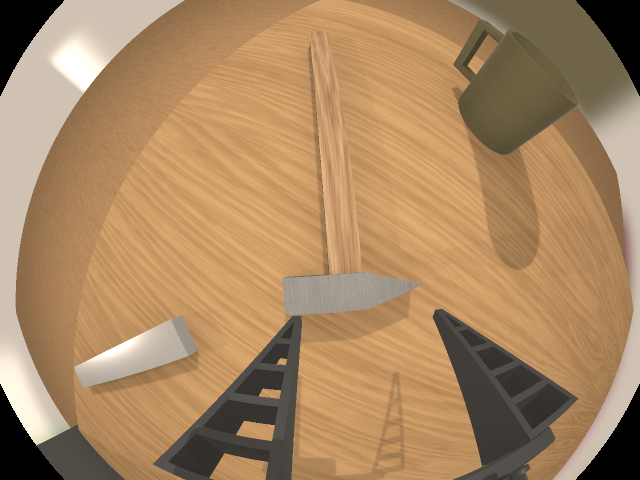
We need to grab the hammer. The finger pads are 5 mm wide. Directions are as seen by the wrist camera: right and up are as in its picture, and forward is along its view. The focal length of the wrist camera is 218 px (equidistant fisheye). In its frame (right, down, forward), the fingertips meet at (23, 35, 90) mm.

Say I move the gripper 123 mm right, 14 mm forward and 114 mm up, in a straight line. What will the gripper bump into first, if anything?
Nothing
